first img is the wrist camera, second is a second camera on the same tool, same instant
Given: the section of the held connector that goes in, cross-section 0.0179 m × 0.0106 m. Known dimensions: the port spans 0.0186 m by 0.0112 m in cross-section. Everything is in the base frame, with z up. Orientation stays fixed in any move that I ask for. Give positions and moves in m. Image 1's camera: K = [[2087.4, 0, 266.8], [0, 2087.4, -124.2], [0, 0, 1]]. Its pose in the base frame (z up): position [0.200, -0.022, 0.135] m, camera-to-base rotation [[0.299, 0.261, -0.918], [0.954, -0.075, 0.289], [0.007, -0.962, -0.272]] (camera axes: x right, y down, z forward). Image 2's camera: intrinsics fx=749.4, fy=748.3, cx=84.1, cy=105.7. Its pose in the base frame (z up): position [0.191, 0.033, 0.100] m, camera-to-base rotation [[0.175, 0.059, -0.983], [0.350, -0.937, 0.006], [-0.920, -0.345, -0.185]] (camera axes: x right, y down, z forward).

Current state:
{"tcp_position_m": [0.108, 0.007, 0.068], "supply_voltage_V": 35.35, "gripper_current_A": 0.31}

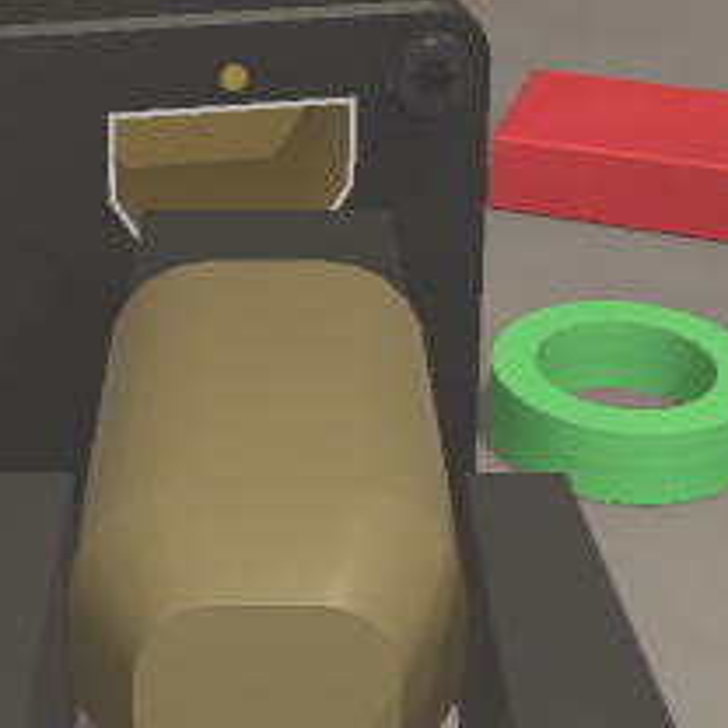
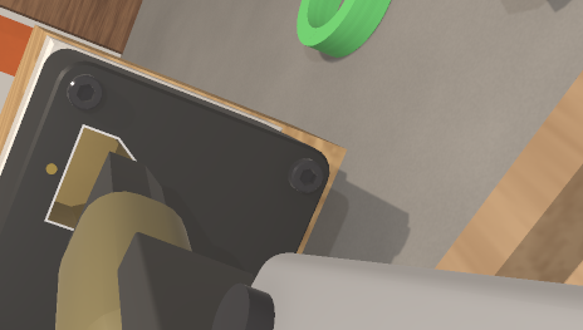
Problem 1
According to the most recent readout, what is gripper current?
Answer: 0.31 A

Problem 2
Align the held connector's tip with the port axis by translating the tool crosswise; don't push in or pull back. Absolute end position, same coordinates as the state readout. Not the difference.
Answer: [0.108, 0.007, 0.070]
